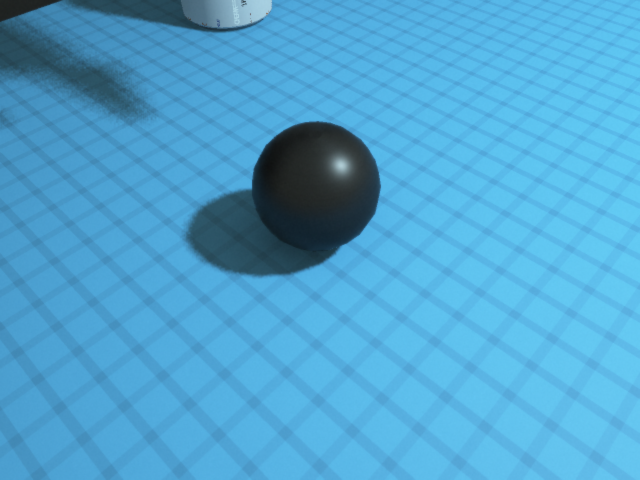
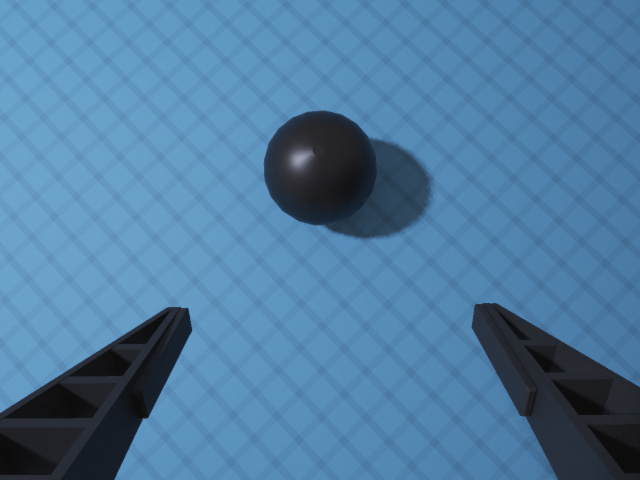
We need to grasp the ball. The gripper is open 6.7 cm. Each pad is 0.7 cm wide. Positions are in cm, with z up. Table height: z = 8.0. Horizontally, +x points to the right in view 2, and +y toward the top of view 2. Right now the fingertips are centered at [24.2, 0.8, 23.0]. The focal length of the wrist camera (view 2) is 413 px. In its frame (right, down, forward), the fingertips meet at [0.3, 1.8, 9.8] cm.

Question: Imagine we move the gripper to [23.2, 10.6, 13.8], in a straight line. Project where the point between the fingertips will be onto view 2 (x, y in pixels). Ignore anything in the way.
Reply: [310, 100]

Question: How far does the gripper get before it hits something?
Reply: All the way
